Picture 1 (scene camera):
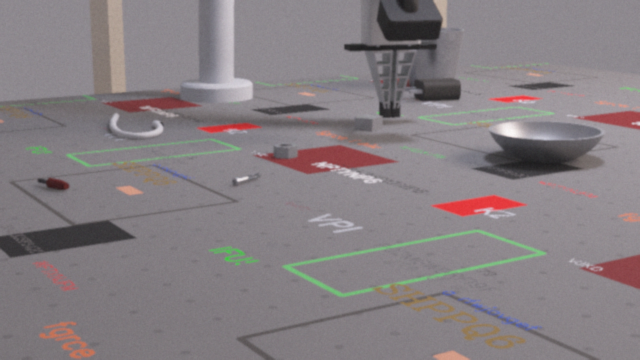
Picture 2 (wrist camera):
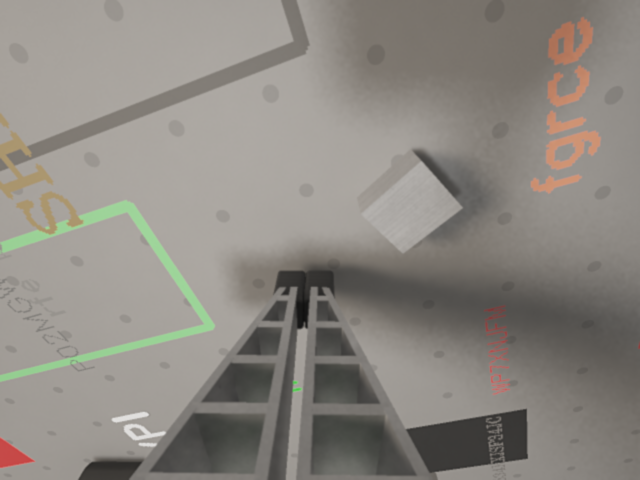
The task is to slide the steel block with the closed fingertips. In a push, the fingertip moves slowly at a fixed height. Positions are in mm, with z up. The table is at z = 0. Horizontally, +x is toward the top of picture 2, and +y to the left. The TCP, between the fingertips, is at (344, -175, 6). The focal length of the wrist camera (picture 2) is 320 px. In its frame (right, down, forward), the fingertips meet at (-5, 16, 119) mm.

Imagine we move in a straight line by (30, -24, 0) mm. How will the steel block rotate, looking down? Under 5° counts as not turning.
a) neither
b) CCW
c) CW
c
